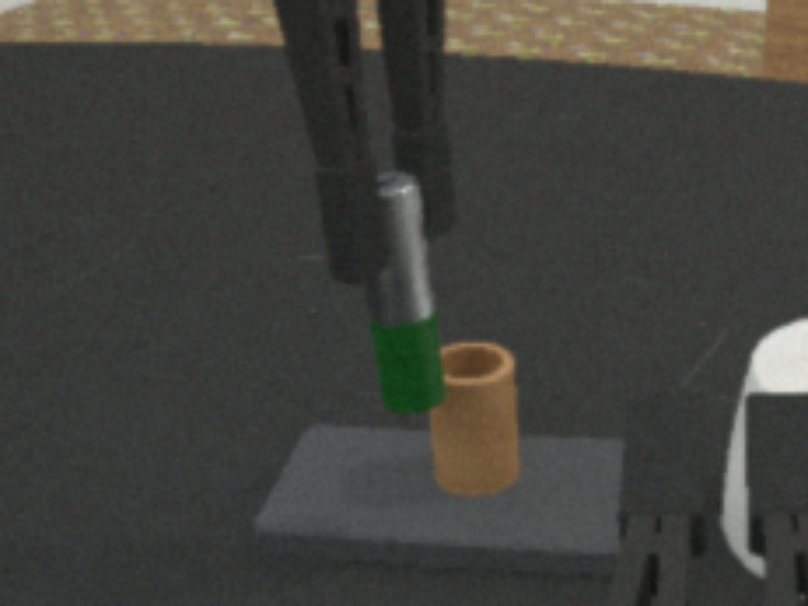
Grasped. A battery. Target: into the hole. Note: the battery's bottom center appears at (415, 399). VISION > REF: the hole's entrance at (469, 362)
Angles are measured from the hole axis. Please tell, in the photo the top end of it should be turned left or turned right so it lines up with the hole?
right
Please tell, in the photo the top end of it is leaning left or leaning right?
left
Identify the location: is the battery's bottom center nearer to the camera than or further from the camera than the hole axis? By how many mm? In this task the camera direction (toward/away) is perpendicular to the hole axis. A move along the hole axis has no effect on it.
Nearer, 18.8 mm
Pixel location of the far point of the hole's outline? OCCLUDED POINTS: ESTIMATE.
(467, 346)
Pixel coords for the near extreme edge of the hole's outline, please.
(471, 378)
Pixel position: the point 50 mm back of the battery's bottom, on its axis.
(383, 183)
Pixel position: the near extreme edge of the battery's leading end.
(415, 414)
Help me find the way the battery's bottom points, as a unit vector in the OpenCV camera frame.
[0.03, 0.88, 0.47]
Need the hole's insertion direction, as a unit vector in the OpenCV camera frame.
[-0.04, 0.87, 0.48]
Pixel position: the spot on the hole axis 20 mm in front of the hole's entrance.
(464, 284)
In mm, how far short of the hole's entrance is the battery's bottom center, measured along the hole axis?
1.7 mm
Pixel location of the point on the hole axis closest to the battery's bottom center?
(469, 356)
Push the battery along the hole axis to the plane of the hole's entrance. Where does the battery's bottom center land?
(416, 406)
